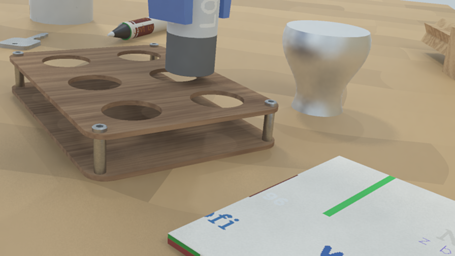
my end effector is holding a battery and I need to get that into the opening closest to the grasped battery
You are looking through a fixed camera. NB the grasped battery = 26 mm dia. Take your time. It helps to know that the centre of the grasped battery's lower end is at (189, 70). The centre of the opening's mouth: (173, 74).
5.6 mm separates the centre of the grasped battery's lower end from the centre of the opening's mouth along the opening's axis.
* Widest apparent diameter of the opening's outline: 48 px
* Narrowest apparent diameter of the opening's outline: 13 px
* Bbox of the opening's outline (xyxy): [149, 68, 197, 81]
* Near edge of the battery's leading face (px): (189, 77)
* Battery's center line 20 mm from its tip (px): (192, 32)
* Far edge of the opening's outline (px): (174, 68)
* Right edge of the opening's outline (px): (197, 75)
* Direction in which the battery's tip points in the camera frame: [-0.09, 0.92, 0.37]
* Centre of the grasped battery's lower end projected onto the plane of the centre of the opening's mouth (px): (189, 80)
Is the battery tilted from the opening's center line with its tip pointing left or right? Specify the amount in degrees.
0.7 deg left
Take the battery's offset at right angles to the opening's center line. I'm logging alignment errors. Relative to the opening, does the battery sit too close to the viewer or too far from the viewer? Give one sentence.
It sits too close to the viewer.
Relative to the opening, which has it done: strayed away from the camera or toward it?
toward
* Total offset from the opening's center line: 13 mm
